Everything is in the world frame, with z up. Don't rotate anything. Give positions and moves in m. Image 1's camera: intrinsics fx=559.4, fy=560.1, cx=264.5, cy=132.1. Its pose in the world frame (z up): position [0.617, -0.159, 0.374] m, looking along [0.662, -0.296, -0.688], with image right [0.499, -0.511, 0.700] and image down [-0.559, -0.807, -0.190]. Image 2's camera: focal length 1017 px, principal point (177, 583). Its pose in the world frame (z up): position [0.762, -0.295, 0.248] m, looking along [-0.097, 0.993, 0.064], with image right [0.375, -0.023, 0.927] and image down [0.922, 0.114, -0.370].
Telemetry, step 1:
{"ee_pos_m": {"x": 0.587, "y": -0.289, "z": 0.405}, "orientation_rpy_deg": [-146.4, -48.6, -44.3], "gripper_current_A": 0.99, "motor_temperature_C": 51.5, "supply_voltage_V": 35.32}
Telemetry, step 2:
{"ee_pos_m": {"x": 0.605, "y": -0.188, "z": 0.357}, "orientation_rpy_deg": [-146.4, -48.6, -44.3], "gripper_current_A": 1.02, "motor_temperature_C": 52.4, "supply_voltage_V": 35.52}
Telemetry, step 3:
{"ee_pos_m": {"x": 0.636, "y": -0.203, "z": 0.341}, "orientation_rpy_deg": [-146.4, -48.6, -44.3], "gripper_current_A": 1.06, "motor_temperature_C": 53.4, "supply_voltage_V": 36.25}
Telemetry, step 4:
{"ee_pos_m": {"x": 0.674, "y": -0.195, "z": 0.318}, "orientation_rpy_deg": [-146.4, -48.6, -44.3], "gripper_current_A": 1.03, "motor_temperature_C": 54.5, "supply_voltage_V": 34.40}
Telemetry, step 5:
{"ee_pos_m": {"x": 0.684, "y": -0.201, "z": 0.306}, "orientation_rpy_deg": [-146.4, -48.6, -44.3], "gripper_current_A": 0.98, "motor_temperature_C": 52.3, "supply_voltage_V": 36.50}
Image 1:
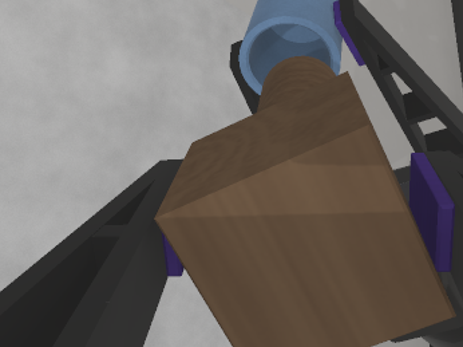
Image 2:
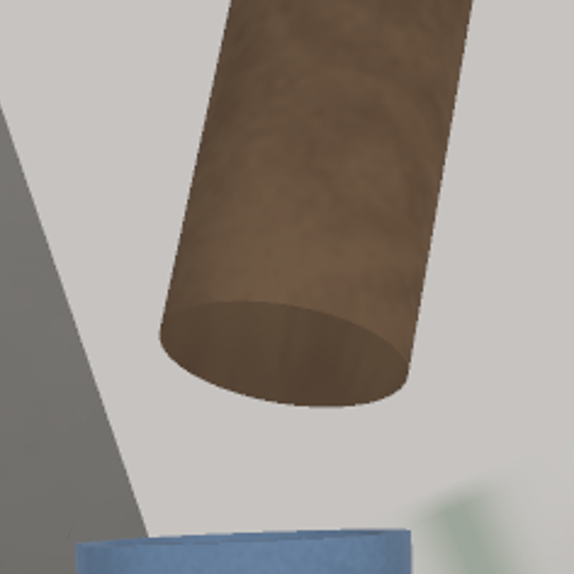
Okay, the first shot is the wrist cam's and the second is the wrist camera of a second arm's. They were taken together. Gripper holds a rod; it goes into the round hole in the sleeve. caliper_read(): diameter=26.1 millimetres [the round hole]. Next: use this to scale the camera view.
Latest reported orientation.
[-146.4, -48.6, -44.3]
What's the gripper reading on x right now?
0.684
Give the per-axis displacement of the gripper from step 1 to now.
{"x": 0.097, "y": 0.088, "z": -0.099}
